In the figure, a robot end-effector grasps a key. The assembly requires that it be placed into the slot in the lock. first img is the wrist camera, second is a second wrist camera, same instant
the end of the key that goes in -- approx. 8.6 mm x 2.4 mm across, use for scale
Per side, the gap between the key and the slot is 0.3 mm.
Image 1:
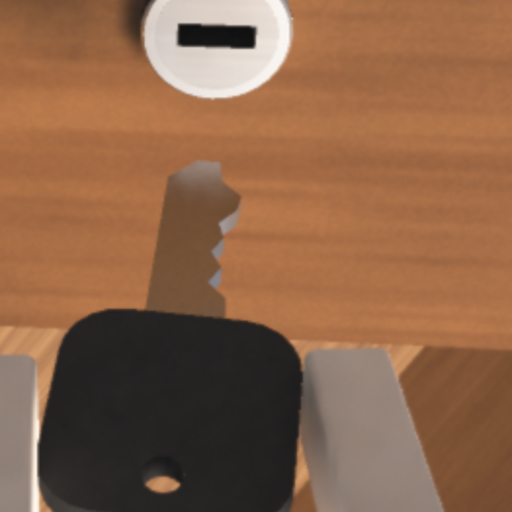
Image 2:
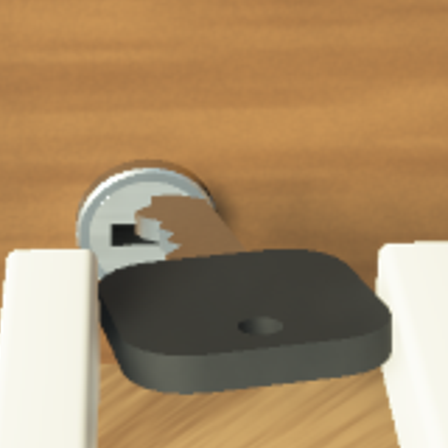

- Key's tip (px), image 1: [208, 169]
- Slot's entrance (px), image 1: [216, 36]
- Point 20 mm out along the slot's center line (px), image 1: [221, 126]
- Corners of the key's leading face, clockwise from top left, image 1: [197, 160], [220, 162], [219, 177], [196, 175]
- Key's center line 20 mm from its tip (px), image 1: [189, 301]
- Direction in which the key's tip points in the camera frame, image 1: [0.16, -0.69, 0.70]
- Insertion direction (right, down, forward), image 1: [0.05, -0.56, 0.83]
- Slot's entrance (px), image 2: [147, 234]
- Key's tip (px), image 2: [162, 205]
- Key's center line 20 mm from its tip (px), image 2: [202, 261]
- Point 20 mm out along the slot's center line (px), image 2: [162, 319]
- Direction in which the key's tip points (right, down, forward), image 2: [-0.18, -0.19, 0.96]
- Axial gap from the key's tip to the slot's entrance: 12.5 mm
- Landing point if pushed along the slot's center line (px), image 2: [153, 157]
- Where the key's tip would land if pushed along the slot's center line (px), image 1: [206, 112]
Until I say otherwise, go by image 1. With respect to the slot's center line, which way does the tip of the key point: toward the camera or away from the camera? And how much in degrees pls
10° toward
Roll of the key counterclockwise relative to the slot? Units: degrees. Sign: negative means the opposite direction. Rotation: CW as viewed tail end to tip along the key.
+2
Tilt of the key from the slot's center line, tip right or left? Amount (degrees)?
7° right
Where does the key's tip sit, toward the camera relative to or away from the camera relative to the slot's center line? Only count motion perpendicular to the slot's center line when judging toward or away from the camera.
Away
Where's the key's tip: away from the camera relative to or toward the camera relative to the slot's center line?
Away
